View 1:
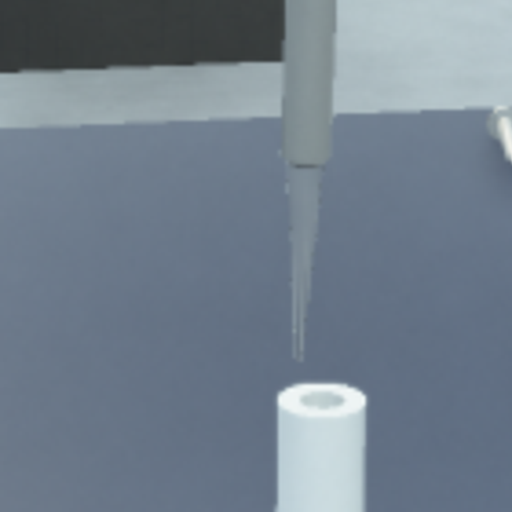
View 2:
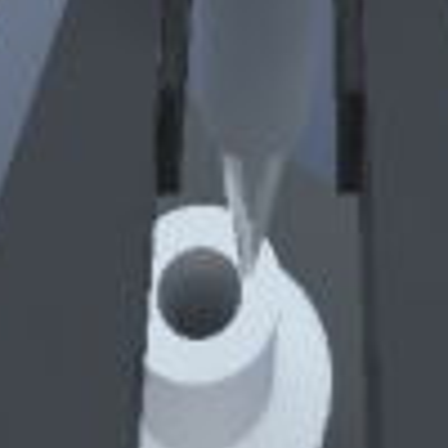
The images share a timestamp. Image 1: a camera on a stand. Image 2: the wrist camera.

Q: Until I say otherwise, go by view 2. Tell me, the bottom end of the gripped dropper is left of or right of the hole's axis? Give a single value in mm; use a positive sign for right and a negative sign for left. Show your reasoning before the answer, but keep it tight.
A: Leading end at (247, 271), hole at (199, 292)
Gap along the axis ≈ 7.2 mm
Pushed straight in, it lands at (246, 291)
Its miss has a component of 47.1 px right
Scale that way ≈ 11.98 px/mm
Offset = 47.1 / 11.98 = 3.9 mm
So: 3.9

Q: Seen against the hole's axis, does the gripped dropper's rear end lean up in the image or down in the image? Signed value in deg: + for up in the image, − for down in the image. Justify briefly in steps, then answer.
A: Leading end at (247, 271)
50 mm back along its center line: (258, 14)
If it were straight, that would be at (256, 83)
The difference has a component of 70.0 px up in the image
At about 15.97 px/mm, that's 70.0 / 15.97 = 4.4 mm
Its rear end leans asin(4.4 / 50) = 5° that way, so its leading end points down in the image
So: 5

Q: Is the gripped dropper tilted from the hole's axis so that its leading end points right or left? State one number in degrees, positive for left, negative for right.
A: 0
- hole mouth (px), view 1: (322, 400)
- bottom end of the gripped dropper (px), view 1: (298, 359)
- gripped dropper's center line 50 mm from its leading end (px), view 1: (309, 60)
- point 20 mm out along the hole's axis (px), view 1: (323, 280)
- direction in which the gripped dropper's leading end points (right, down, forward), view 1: [-0.01, 0.89, 0.45]
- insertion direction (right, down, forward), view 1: [0.01, 0.93, 0.37]
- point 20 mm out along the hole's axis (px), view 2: (197, 232)
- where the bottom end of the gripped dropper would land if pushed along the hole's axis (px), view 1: (297, 402)
